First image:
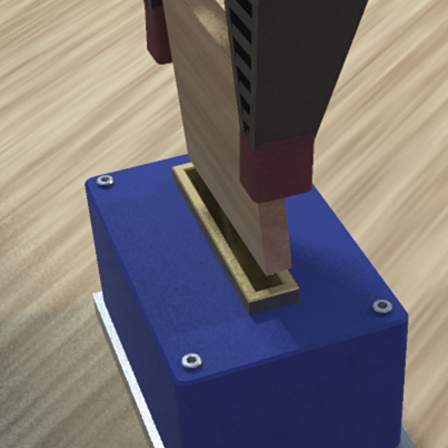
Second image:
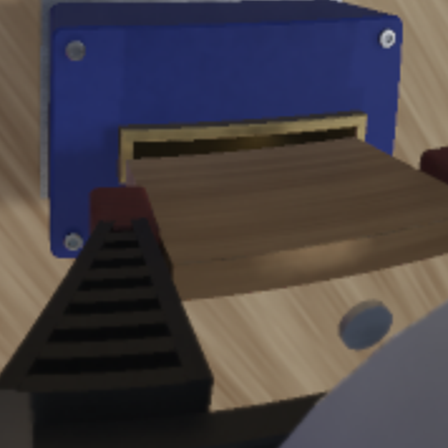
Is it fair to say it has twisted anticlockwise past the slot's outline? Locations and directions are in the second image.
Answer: Yes
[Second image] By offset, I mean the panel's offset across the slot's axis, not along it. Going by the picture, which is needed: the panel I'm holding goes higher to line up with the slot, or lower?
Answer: higher
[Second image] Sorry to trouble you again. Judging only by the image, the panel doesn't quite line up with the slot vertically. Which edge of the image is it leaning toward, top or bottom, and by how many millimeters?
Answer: Bottom, 0.9 mm
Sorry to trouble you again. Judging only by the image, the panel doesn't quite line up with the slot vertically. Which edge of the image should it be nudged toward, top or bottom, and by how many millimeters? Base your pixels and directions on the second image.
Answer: Top, 0.9 mm
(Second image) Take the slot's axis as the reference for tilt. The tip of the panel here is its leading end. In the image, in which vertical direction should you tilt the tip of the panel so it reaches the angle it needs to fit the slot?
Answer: Up
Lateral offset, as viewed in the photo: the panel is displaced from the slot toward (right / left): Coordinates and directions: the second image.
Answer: Left
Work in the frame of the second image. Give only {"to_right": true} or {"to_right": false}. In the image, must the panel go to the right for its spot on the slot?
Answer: {"to_right": true}
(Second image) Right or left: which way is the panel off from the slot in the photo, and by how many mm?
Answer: Left, 2.6 mm
